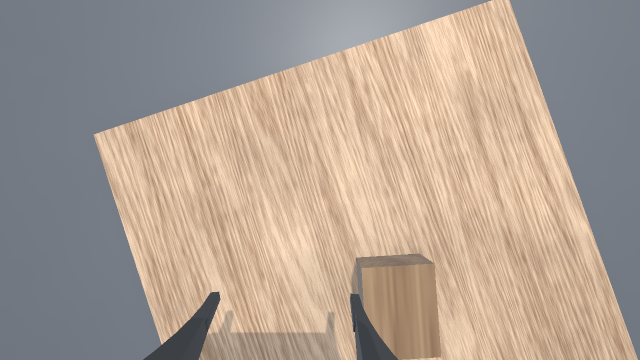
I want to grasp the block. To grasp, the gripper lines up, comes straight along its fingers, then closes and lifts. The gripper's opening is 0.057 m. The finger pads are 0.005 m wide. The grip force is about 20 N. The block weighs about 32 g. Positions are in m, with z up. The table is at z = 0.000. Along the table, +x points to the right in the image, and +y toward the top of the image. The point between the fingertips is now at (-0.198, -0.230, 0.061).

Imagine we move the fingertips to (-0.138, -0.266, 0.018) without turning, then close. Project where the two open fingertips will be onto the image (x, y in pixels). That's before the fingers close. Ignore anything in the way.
(348, 333) and (448, 334)

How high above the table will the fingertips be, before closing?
0.018 m

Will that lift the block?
Yes.
